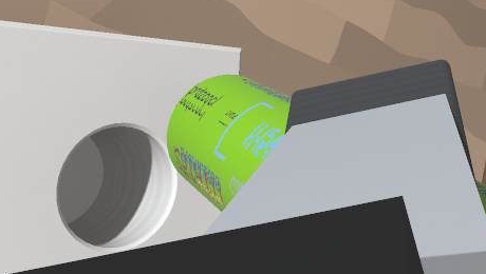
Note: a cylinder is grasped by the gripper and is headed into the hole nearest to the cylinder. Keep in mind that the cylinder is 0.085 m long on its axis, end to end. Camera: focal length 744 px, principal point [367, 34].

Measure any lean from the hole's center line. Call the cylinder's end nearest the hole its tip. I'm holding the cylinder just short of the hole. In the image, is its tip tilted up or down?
Up
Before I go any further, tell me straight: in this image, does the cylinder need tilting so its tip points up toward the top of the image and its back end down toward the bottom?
No
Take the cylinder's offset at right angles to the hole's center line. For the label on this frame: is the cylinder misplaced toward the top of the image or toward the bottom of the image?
Top
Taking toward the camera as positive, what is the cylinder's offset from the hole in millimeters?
-11 mm
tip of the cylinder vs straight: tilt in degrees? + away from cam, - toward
+10°
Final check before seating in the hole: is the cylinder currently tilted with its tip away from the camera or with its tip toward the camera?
It is tilted with its tip 10° away from the camera.
